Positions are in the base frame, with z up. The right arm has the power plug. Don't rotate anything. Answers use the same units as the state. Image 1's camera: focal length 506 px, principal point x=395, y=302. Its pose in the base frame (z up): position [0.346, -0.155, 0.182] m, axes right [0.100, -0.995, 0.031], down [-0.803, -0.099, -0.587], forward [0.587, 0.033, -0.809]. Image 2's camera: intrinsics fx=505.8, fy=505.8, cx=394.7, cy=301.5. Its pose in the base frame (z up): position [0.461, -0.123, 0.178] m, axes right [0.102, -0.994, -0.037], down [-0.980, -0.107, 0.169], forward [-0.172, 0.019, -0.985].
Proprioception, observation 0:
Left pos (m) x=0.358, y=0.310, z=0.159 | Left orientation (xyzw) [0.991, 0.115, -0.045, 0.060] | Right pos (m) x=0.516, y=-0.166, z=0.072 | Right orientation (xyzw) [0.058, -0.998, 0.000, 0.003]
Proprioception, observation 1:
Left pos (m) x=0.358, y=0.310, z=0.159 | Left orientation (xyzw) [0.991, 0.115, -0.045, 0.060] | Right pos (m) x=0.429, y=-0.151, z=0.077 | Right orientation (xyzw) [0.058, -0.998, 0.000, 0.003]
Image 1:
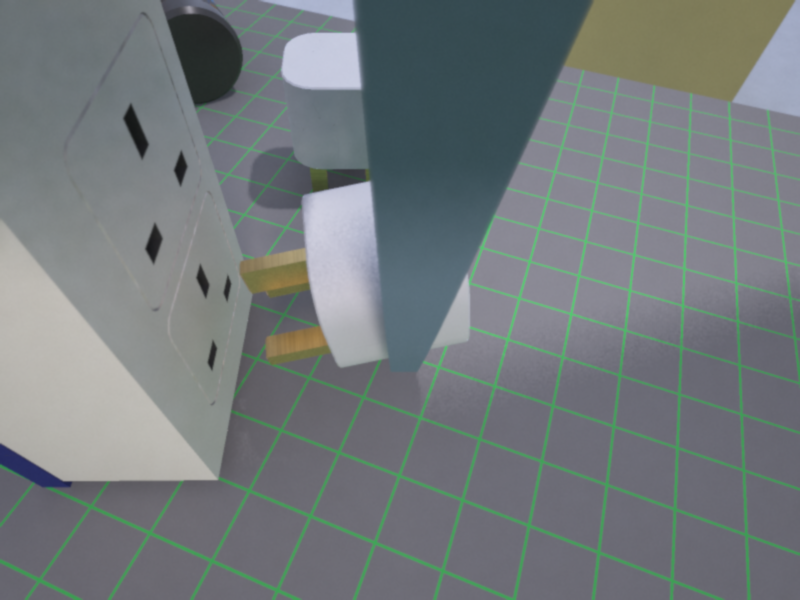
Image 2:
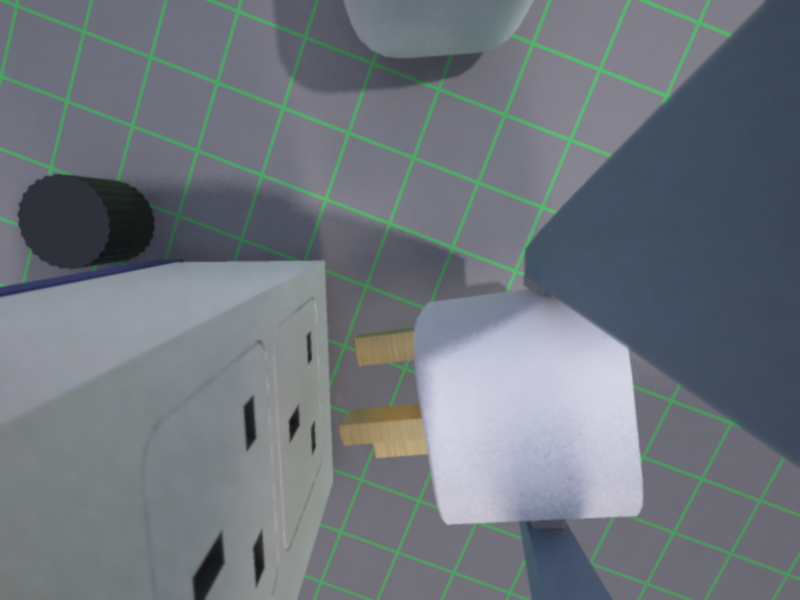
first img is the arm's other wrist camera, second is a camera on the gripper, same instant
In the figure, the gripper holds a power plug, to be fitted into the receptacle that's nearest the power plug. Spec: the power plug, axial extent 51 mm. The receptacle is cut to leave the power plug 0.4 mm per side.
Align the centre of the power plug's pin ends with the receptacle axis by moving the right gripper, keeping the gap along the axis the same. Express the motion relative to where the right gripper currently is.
x=0.000, y=0.000, z=-0.002
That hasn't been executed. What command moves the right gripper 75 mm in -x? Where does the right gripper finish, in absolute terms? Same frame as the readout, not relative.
x=0.354, y=-0.151, z=0.077
